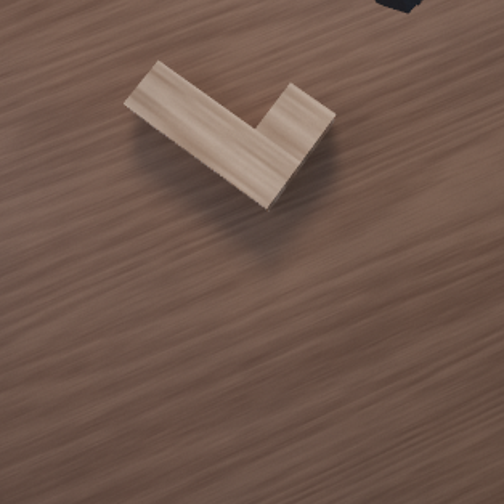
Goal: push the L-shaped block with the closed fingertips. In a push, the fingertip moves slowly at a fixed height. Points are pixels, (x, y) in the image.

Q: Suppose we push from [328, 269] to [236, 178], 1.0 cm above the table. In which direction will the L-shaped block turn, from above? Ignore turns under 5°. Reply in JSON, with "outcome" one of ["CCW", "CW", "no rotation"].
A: {"outcome": "CW"}
